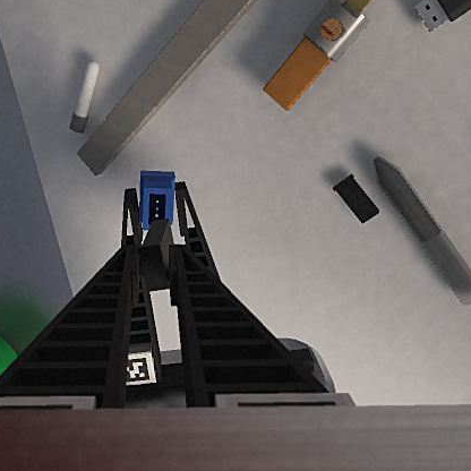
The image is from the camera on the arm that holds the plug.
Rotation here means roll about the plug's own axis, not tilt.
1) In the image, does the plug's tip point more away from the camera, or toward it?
away
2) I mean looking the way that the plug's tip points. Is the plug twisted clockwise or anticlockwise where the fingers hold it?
anticlockwise
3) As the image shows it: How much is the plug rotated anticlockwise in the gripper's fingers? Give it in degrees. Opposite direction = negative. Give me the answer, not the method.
11
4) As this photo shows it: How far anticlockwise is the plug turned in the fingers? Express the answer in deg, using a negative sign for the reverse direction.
11
